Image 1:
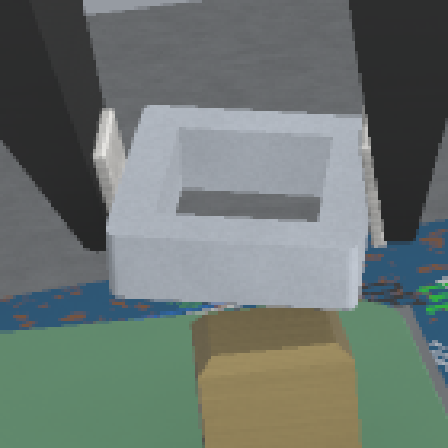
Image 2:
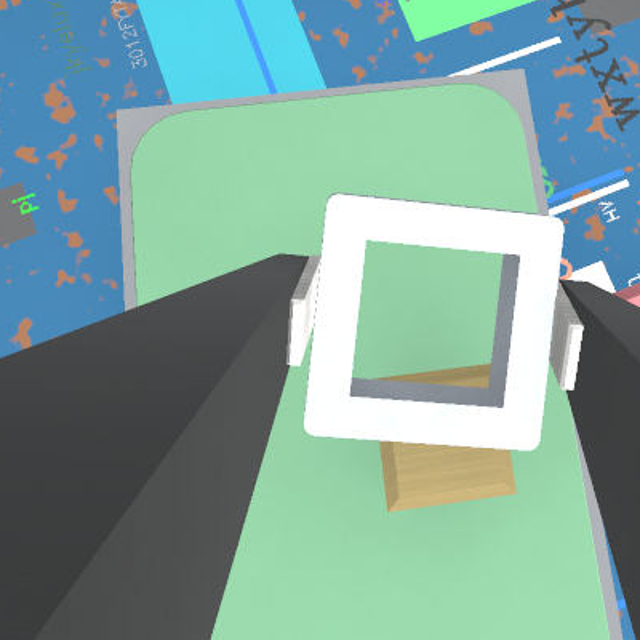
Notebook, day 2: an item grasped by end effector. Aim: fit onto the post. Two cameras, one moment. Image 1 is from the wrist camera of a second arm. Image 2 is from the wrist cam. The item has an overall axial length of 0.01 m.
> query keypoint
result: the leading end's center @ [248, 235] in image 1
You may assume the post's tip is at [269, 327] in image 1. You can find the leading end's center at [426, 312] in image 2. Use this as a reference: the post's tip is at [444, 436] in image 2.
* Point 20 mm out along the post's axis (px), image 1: [257, 181]
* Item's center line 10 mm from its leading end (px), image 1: [246, 174]
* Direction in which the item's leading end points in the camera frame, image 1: [-0.06, 0.80, 0.60]
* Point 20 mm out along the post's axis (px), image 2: [457, 440]
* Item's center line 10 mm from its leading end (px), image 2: [435, 324]
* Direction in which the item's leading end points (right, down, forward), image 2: [-0.11, -0.04, 0.99]
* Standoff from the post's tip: 7.1 mm
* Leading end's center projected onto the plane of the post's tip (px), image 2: [423, 317]
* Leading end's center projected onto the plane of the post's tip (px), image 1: [252, 283]
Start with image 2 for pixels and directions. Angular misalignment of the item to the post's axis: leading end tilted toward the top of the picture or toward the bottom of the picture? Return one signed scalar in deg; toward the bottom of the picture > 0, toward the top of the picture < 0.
-17
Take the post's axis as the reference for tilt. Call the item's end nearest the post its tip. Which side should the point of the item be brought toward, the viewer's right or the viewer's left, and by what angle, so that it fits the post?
The viewer's right, 4°
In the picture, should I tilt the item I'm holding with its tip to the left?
No
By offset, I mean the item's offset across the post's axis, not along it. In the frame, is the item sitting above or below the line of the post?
Above
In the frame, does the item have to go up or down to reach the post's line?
It has to go down in the frame.
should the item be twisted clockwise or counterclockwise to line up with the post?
counterclockwise
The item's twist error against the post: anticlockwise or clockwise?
The twist error is clockwise.
